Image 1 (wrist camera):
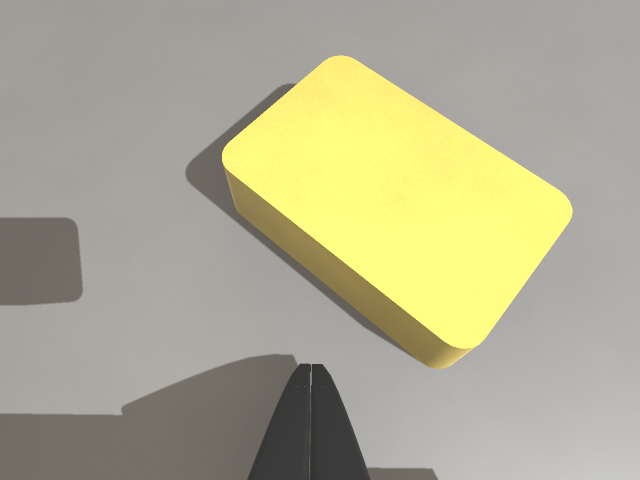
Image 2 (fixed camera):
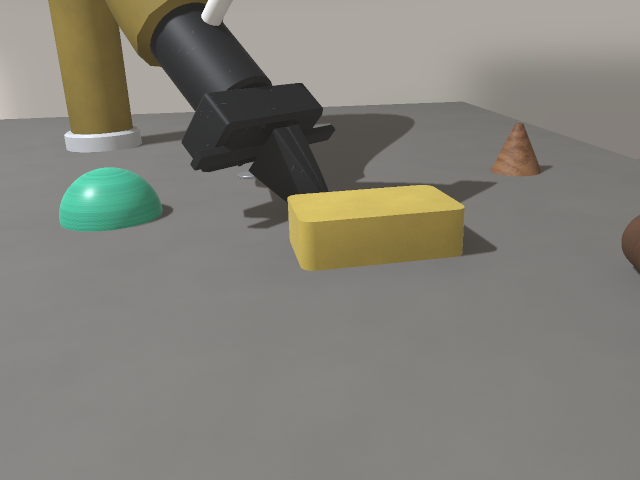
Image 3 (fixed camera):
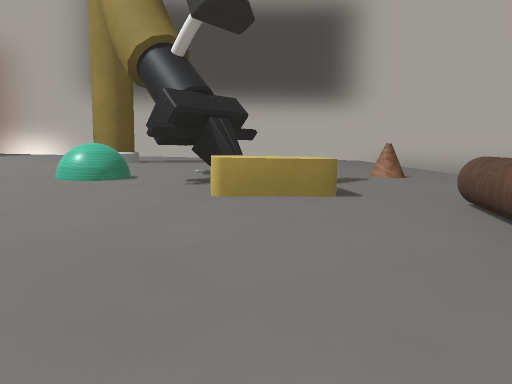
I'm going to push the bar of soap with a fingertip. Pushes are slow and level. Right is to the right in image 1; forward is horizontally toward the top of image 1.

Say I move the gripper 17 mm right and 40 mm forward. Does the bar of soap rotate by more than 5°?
No.
